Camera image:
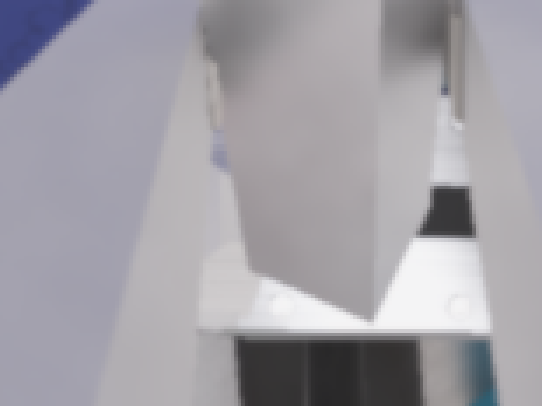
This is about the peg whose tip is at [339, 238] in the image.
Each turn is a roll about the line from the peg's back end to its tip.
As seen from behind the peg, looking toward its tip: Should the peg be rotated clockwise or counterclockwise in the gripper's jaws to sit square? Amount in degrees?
Counterclockwise, 27°
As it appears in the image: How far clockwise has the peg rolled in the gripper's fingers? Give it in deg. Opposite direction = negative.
27
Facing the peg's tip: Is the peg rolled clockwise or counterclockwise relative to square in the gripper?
Counterclockwise
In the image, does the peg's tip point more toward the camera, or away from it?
Away
